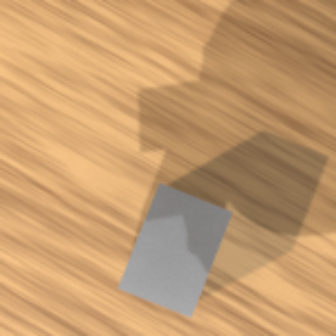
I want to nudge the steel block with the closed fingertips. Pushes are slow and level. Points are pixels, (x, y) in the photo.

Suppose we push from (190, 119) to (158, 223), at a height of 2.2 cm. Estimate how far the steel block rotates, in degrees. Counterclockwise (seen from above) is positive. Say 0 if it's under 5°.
31
